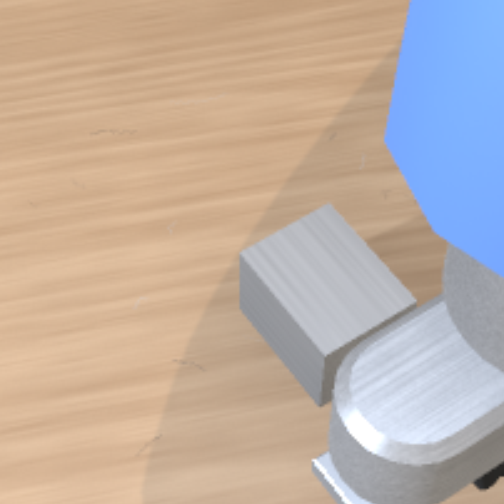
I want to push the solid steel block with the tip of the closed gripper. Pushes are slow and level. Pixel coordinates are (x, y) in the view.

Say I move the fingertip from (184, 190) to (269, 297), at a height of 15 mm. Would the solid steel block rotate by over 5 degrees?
Yes.
